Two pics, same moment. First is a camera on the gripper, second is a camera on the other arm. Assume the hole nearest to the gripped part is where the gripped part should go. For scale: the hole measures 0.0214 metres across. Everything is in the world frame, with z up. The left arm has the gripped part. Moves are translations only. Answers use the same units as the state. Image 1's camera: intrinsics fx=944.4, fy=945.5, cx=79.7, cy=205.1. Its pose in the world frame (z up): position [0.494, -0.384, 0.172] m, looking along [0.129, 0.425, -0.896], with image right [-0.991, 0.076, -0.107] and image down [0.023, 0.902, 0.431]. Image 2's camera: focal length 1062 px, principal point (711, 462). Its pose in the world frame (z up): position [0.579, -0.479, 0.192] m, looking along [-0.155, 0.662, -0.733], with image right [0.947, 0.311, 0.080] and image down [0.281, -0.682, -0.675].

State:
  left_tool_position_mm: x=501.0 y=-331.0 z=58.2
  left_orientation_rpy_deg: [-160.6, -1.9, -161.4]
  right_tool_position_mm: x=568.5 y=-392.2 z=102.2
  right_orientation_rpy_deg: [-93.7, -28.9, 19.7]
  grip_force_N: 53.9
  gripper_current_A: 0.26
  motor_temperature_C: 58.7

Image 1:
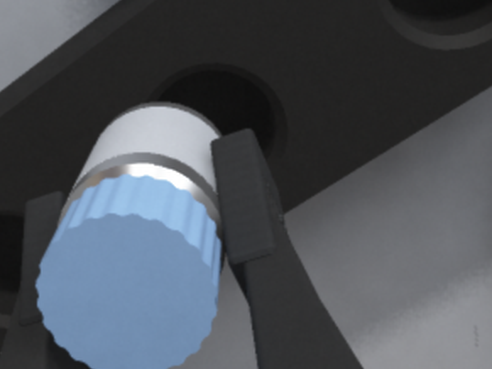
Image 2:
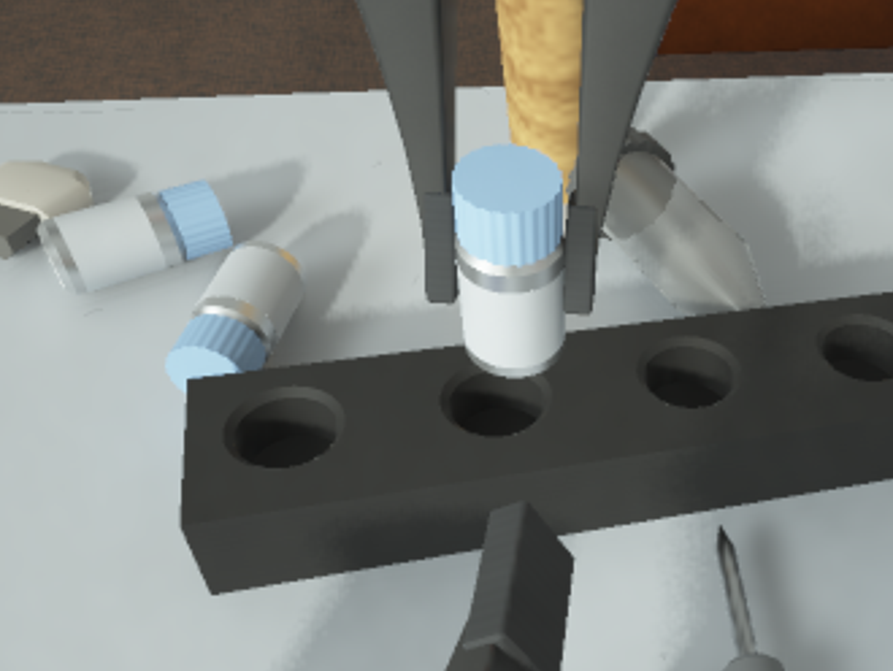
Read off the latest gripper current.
0.26 A
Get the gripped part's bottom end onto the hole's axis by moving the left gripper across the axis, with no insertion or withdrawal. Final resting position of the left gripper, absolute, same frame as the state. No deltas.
x=493.5 y=-327.5 z=58.2
